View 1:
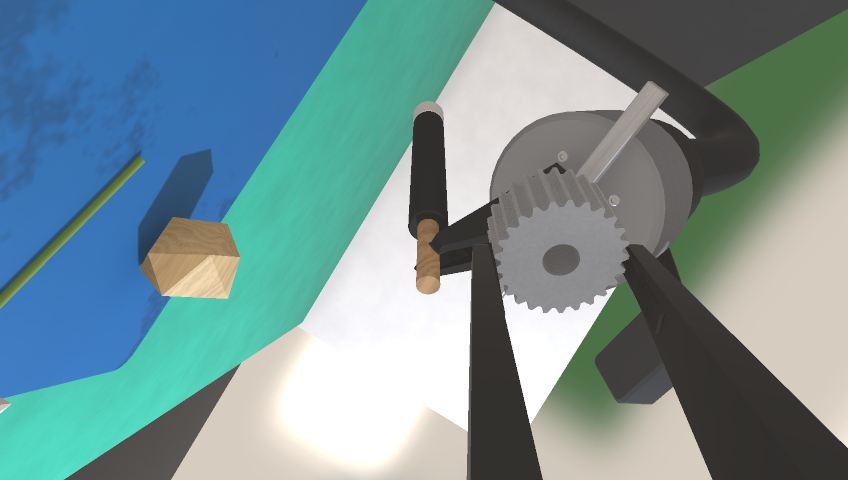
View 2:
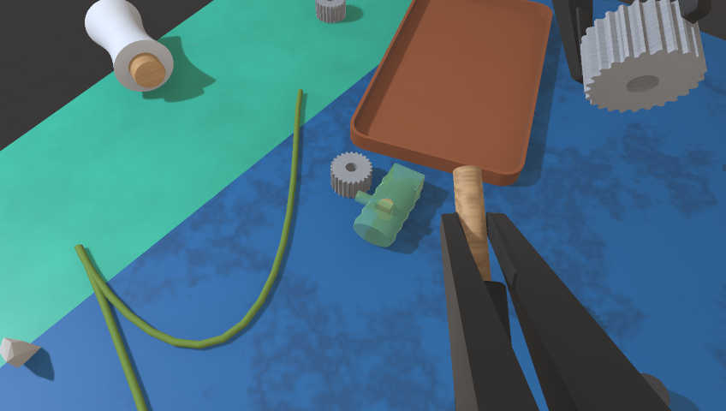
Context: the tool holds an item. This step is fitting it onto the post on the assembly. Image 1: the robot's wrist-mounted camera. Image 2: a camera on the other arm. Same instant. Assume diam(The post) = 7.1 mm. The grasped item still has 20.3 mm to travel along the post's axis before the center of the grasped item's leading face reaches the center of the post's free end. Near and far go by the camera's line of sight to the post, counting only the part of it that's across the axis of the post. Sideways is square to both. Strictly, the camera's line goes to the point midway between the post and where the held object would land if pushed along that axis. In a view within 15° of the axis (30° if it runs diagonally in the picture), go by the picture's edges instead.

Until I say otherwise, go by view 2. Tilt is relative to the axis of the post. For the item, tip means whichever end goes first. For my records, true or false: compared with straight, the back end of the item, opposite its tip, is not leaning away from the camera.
False

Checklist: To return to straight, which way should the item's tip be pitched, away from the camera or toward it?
The tip should be pitched 5° away from the camera.

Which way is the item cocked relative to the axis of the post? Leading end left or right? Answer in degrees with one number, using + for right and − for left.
-4

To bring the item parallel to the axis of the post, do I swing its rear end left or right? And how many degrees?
left, 4 deg
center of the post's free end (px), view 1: (428, 285)
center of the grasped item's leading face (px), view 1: (547, 223)
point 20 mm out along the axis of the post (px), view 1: (428, 335)
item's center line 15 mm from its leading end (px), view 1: (560, 259)
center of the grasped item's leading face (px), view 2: (642, 84)
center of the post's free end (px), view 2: (467, 170)
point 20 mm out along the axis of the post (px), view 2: (461, 100)
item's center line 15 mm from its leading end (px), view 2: (635, 36)
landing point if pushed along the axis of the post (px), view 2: (658, 158)
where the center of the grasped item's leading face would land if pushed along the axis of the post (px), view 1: (533, 176)

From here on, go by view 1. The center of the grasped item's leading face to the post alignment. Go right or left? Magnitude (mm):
left, 31.6 mm

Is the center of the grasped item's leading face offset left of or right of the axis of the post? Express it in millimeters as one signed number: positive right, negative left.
+31.6
